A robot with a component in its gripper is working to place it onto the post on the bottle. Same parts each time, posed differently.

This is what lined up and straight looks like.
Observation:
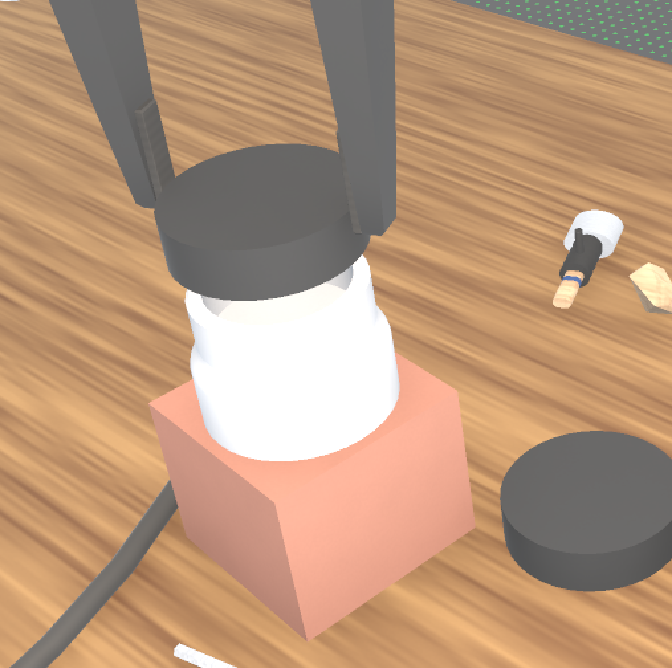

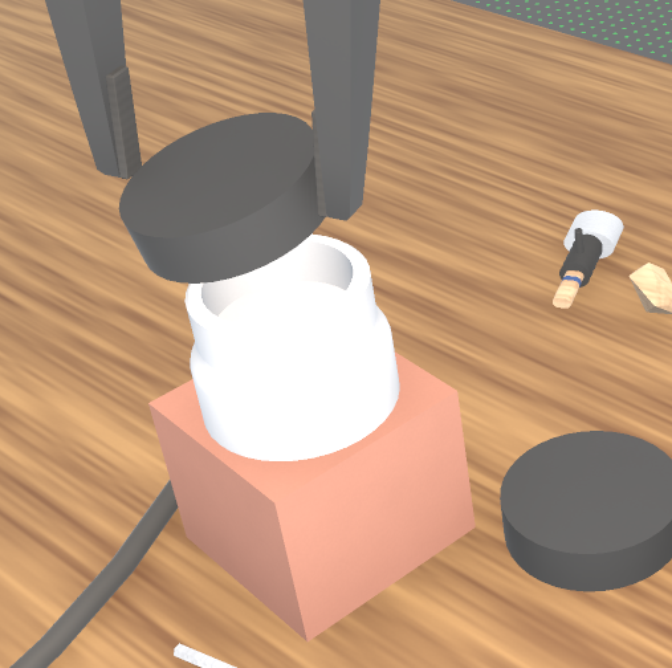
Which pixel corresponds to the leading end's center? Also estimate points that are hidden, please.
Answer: (239, 218)

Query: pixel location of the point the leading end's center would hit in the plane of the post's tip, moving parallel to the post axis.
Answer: (251, 272)

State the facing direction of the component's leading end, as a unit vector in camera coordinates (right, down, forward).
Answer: [0.26, 0.74, 0.62]

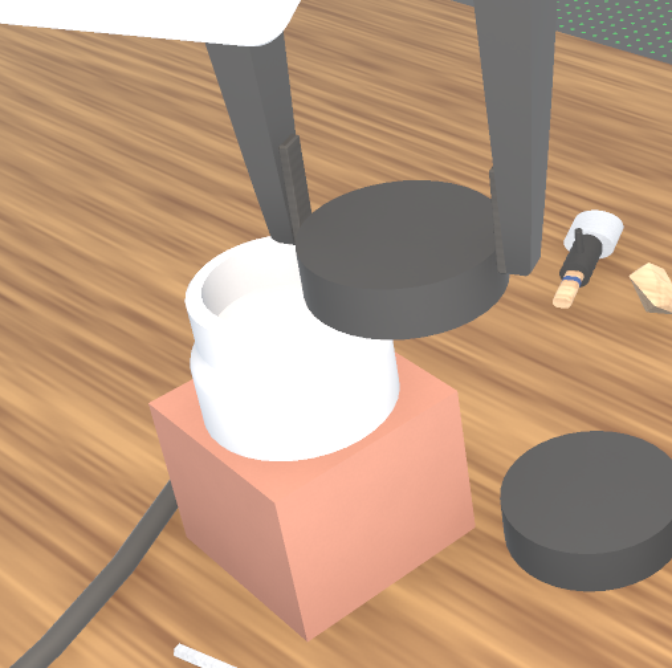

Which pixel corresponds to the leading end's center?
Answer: (406, 281)

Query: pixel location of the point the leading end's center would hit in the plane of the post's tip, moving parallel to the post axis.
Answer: (408, 291)

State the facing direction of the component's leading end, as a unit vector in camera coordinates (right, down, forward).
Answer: [0.06, 0.82, 0.57]
